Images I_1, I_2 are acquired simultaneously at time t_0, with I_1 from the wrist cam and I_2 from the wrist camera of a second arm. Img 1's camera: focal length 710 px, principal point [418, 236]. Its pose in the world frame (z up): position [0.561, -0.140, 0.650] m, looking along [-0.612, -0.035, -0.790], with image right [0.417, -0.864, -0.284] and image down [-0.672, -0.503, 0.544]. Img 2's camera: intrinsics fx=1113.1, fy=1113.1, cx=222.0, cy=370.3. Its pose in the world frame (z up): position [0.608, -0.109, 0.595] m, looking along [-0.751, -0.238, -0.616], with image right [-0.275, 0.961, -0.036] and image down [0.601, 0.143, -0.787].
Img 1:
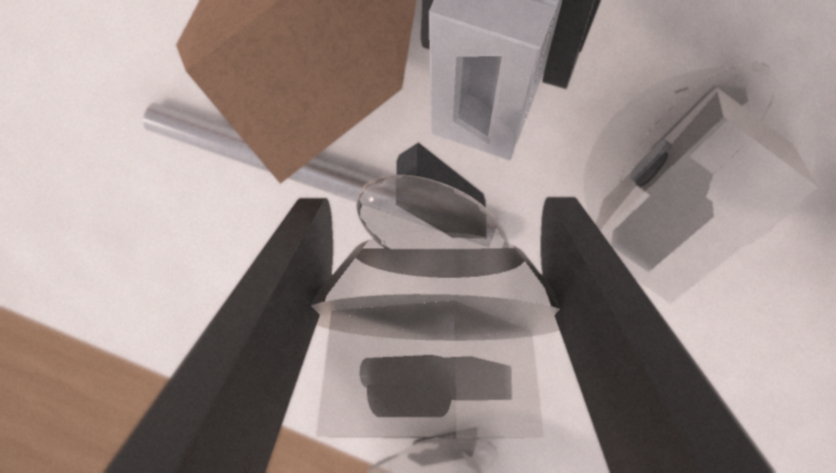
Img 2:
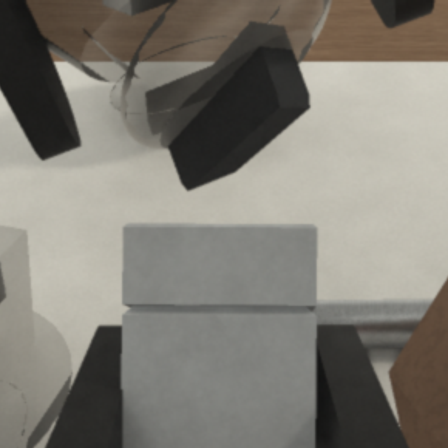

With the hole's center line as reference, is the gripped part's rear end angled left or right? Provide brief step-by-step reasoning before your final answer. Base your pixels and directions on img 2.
Leading end at [249, 148]
10 mm back along its center line: [222, 74]
If it were straight, that would be at [250, 68]
The difference has a component of 28.1 px left
At about 7.95 px/mm, that's 28.1 / 7.95 = 3.5 mm
Its rear end leans asin(3.5 / 10) = 20° that way, so its leading end points right
=> left
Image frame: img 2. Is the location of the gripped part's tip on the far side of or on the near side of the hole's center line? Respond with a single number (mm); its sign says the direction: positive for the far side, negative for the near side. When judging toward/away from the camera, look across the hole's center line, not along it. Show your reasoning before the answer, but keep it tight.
Img 2: leading end at [249, 148], hole at [229, 249]
Img 1: leading end at [440, 172], hole at [475, 99]
Let g be the gap along the axis, d the offset away from img 2's camera, and s the offset to the right in img 2
s ≈ 2.3 mm
In img 2 it looks 12.7 mm out along the axis: 0.99 g - 0.11 d = 12.7
In img 1 it looks 15.7 mm out along the axis: 0.9 g + 0.44 d + 0.07 s = 15.7
Solving: g = 13.6 mm, d = 7.4 mm
=> 7.4
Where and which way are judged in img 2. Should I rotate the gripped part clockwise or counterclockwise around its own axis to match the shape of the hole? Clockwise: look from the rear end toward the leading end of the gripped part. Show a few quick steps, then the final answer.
Across its leading end, its midline runs from [229, 153] to [269, 142]
Matched to the hole, that would run from [227, 156] to [272, 139]
So it's rolled about 25° counterclockwise
=> clockwise
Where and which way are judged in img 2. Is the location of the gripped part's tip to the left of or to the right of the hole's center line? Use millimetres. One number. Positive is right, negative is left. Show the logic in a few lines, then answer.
Leading end at [249, 148], hole at [229, 249]
Gap along the axis ≈ 13.6 mm
Pushed straight in, it lands at [248, 256]
Its miss has a component of 19.1 px right
Scale that way ≈ 8.18 px/mm
Offset = 19.1 / 8.18 = 2.3 mm
=> 2.3
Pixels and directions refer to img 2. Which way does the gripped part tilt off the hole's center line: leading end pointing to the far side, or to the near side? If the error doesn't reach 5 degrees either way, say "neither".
neither
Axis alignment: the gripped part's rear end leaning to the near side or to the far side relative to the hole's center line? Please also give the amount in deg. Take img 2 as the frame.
far side, 1 degree
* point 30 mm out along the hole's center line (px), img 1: [419, 239]
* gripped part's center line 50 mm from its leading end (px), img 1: [441, 434]
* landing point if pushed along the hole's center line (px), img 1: [463, 113]
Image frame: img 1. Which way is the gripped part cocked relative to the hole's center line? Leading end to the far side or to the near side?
far side
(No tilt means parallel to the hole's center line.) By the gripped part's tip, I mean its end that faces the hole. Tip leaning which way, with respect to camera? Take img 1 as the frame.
Away from the camera.
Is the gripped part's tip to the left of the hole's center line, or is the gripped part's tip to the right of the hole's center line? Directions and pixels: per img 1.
left
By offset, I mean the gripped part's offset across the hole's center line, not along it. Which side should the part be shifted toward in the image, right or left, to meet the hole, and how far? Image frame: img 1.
Right, 1.1 mm
